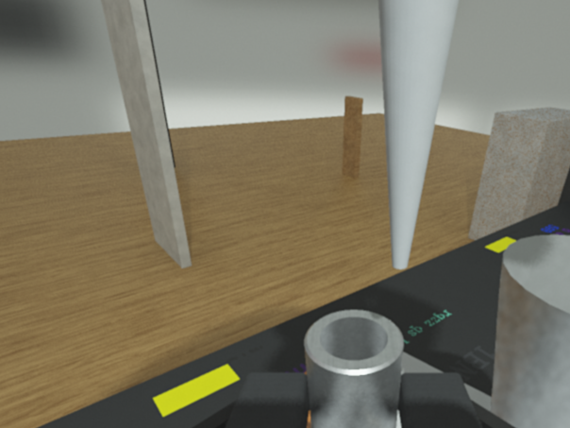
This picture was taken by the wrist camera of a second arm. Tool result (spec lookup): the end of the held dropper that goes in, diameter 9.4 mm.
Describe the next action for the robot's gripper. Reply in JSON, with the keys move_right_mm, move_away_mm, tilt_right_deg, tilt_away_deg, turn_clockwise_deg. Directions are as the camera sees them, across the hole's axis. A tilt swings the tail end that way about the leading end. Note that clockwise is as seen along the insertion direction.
{"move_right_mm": -5.9, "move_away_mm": 4.0, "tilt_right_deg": 0, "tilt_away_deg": 0, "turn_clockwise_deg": 0}
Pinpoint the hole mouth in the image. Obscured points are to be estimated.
[354, 337]
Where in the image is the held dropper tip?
[399, 265]
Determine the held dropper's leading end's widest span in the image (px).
15 px
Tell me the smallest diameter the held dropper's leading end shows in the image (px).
7 px
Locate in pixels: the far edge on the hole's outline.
[356, 316]
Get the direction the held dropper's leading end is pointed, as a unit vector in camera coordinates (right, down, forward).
[0.00, 0.86, 0.51]
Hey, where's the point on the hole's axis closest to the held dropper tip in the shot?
[354, 249]
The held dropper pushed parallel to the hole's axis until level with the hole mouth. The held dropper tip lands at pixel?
[393, 356]
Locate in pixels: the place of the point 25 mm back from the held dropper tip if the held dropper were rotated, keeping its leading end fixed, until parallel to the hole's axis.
[416, 25]
